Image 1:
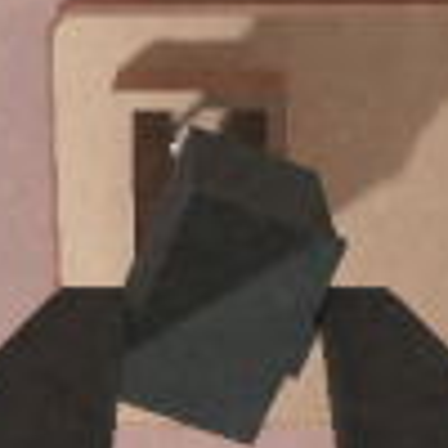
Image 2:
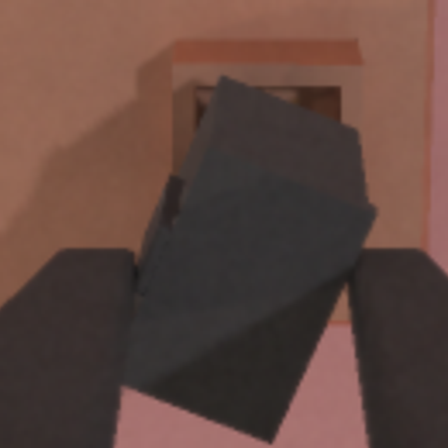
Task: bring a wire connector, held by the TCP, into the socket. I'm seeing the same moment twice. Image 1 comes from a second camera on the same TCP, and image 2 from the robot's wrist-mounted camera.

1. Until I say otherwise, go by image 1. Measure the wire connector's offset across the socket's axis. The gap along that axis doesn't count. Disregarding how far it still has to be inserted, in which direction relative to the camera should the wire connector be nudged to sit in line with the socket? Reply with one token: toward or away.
toward

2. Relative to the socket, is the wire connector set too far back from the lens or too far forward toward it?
Too far back from the lens, 1 mm.

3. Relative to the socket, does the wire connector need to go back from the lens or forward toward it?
Forward toward the lens, 1 mm.

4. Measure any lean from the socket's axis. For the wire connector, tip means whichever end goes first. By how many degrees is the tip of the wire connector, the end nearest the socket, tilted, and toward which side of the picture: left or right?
2° to the left

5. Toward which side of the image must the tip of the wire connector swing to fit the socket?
Right

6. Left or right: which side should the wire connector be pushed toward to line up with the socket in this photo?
left

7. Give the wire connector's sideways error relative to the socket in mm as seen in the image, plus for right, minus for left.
+2 mm

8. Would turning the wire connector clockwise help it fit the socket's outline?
No.

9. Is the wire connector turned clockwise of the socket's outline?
Yes.

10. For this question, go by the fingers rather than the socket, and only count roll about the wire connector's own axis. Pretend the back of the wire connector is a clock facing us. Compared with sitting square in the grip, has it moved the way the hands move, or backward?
It has moved the way the hands move, 22°.
